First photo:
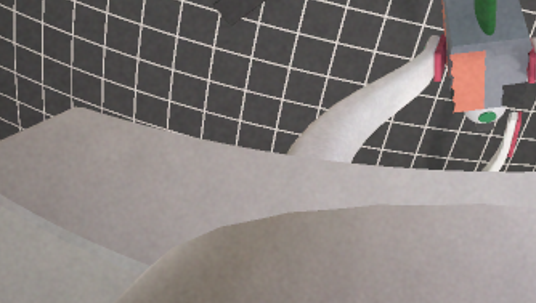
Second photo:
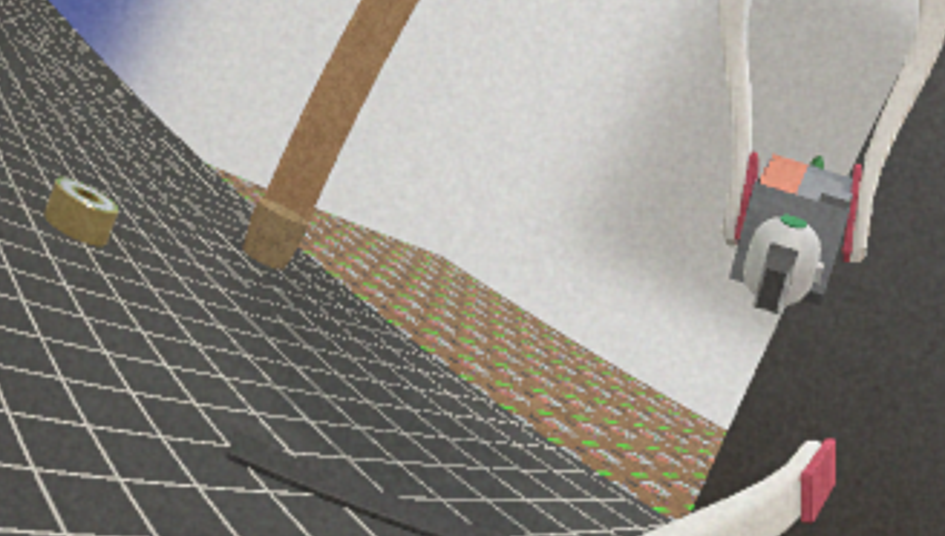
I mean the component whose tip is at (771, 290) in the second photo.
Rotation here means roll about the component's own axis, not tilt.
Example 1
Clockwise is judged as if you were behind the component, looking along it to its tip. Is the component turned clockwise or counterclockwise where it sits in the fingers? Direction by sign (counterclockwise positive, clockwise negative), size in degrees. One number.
+10
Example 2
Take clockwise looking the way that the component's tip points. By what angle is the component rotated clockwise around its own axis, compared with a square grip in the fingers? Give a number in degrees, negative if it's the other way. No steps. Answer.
-10
